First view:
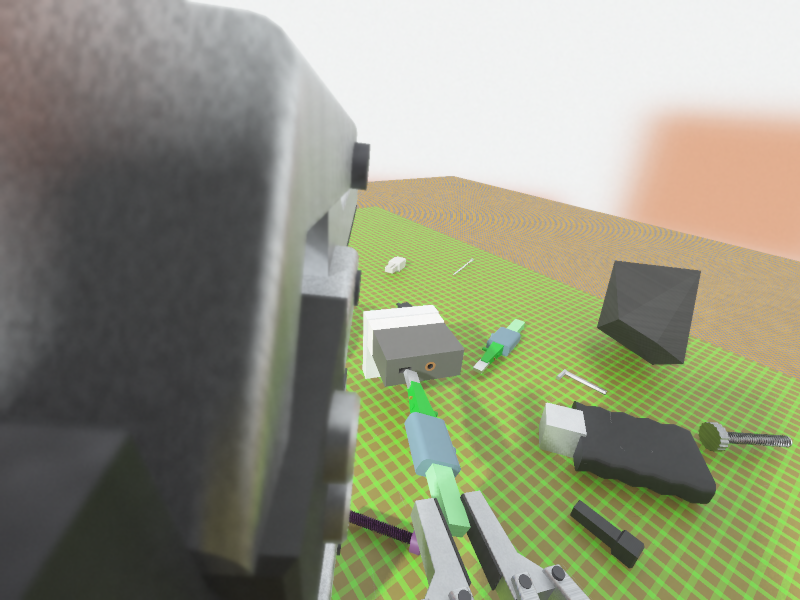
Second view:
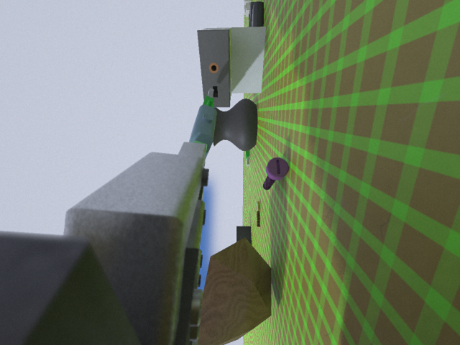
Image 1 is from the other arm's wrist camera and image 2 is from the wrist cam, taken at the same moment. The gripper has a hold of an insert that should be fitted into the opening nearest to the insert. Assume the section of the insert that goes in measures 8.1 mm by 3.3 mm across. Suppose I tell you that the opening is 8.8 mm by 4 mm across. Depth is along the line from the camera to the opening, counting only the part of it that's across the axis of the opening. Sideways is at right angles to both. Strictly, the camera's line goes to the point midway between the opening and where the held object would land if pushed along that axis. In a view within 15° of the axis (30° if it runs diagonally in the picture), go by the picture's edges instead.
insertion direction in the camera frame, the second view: [0.02, -0.59, 0.80]
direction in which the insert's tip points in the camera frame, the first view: [-0.16, -0.46, 0.87]
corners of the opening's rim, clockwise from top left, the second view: [212, 86], [217, 86], [217, 97], [213, 97]
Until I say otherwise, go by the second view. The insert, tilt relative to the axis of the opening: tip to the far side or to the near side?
near side
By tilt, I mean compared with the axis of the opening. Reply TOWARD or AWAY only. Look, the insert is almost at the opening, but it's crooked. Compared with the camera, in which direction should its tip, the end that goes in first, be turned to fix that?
AWAY
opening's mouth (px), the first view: [405, 370]
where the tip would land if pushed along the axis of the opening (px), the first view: [406, 365]
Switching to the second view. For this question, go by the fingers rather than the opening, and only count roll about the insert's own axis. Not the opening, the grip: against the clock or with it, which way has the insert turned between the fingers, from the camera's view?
with
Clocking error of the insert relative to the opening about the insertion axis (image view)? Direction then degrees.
CW 24 deg
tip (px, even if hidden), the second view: [210, 93]
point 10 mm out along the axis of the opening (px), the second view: [214, 95]
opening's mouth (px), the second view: [215, 91]
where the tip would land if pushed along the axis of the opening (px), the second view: [211, 90]
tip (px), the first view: [410, 372]
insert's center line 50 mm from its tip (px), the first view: [427, 431]
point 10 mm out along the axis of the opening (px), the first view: [409, 379]
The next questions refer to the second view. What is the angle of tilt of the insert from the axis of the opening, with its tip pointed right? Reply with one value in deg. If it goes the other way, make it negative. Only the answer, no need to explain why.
-3
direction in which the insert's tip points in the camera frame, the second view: [0.02, -0.70, 0.71]
